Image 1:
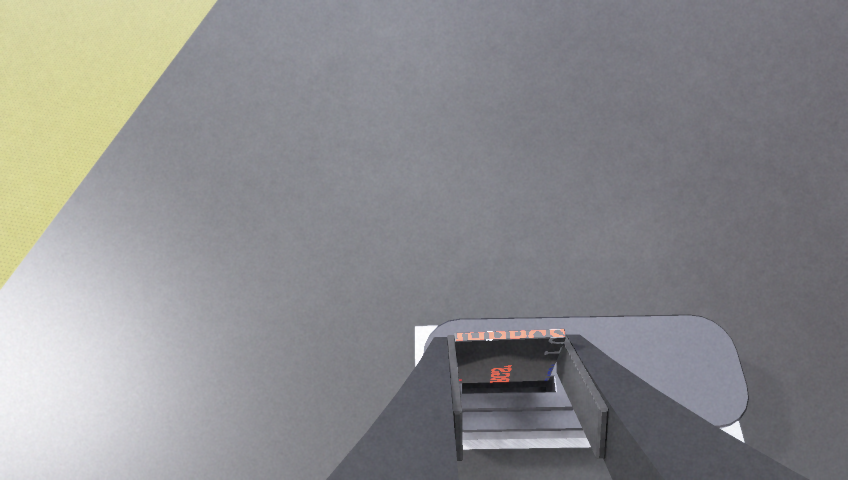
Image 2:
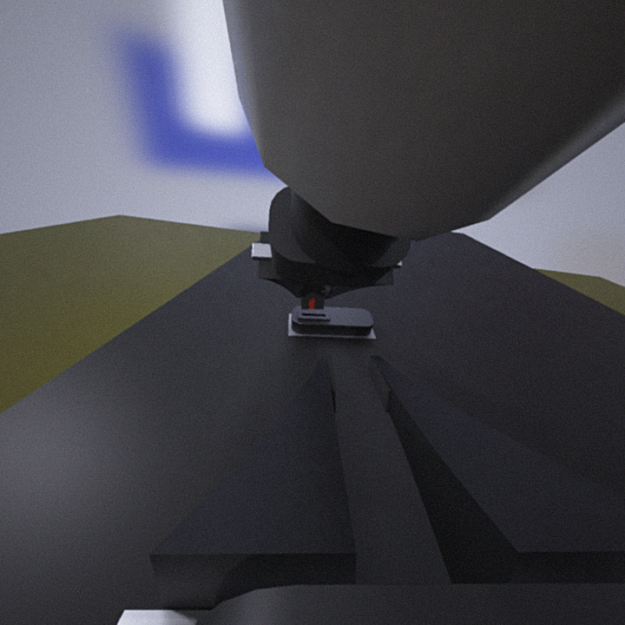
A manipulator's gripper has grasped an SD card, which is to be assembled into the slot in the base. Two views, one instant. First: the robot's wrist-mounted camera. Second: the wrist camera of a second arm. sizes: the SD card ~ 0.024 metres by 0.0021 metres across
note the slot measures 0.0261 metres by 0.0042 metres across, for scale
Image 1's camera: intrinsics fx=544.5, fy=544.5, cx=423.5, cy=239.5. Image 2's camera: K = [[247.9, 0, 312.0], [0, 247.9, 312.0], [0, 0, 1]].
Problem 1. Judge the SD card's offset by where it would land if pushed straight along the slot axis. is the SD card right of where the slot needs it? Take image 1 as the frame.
no

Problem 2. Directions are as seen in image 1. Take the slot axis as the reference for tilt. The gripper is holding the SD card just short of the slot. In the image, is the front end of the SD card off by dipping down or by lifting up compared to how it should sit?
down

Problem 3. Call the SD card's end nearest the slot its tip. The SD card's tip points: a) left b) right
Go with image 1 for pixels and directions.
b

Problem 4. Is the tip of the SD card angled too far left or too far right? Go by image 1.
Too far right
